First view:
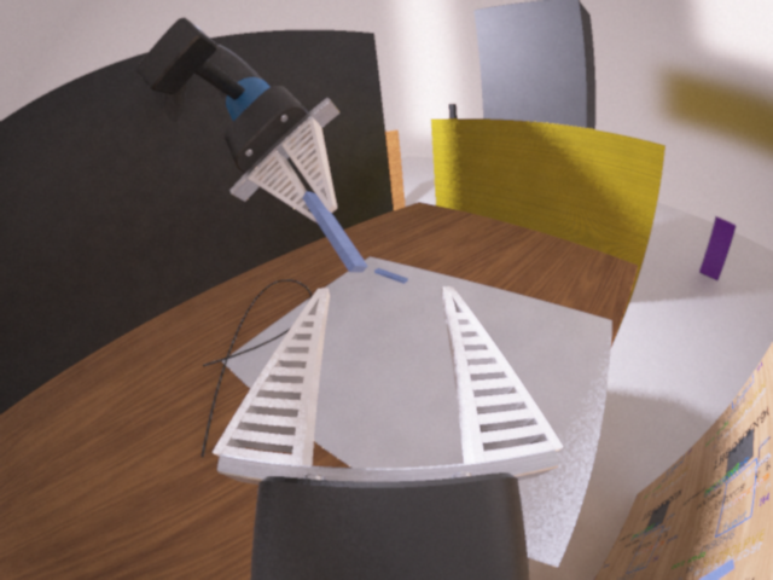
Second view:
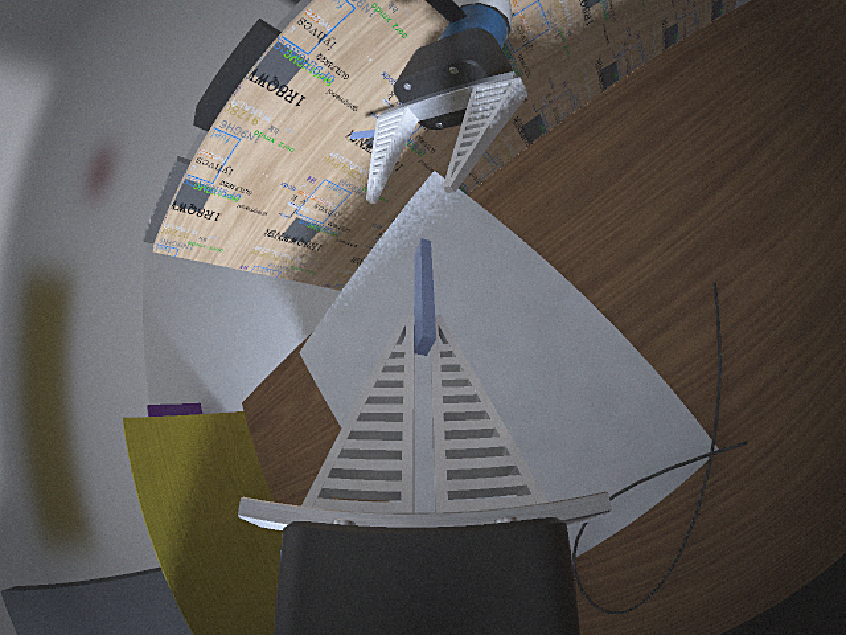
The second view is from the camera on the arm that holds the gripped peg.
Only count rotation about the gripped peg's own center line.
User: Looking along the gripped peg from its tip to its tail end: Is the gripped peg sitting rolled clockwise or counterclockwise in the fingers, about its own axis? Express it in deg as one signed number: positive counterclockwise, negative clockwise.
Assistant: 19

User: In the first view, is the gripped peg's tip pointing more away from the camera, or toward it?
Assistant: toward

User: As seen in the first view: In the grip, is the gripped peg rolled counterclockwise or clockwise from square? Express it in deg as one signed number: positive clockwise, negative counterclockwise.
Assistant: -19
